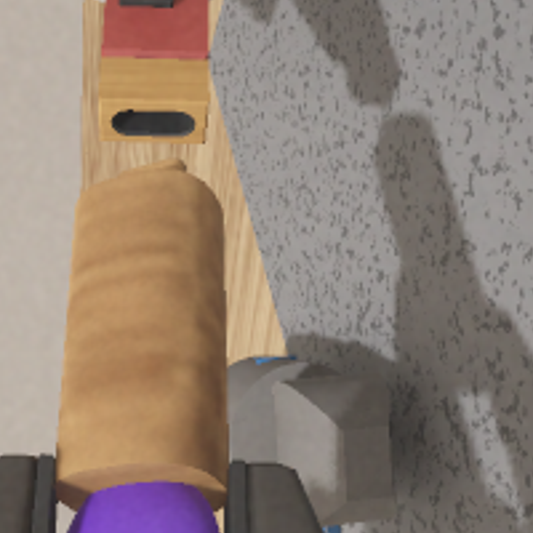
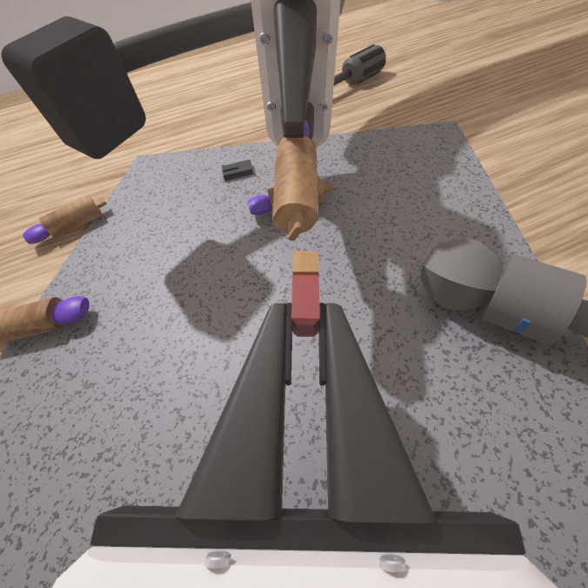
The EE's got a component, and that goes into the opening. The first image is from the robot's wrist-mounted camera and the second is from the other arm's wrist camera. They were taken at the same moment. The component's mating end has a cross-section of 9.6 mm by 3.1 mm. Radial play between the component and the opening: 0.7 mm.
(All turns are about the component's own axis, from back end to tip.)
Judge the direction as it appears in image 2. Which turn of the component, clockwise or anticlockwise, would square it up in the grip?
anticlockwise
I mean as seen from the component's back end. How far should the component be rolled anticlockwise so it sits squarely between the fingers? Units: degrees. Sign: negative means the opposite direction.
-24.6
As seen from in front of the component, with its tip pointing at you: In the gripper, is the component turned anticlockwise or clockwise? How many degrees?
clockwise, 24.6°
